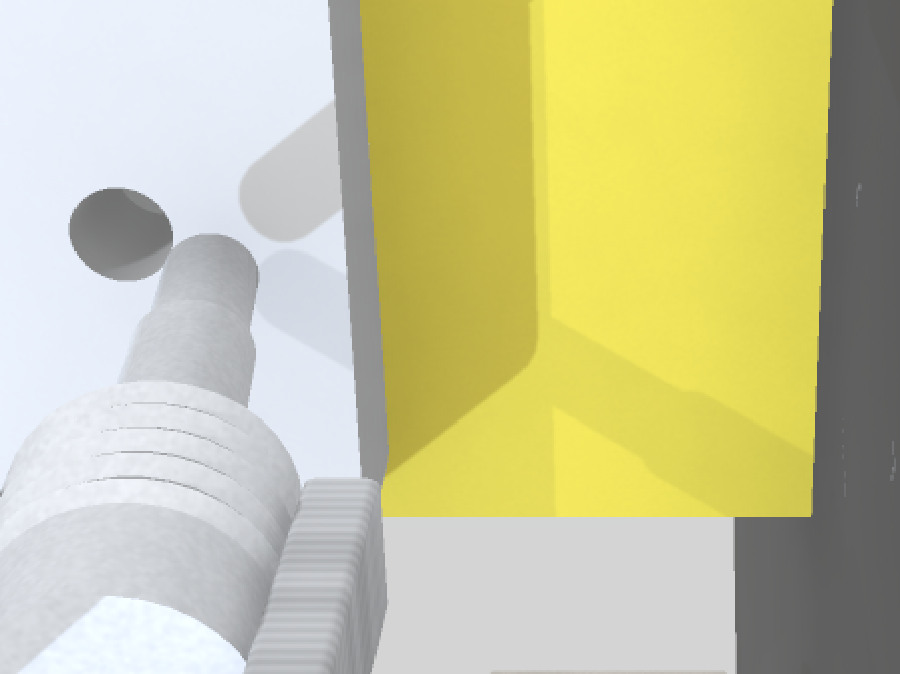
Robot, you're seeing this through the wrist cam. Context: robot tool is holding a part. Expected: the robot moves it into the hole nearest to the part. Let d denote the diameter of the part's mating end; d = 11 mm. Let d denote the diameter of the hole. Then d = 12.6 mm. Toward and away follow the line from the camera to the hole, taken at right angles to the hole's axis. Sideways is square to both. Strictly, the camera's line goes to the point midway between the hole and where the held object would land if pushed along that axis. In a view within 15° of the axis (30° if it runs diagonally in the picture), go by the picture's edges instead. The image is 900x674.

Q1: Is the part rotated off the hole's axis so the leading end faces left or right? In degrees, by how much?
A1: Left, 6°
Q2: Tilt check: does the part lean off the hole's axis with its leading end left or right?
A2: Left
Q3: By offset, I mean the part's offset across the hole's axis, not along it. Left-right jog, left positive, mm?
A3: 11.4 mm
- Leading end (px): [211, 273]
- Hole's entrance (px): [121, 234]
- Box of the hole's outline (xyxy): [69, 188, 173, 280]
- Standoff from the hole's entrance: 6.4 mm
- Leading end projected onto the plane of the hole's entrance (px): [224, 249]
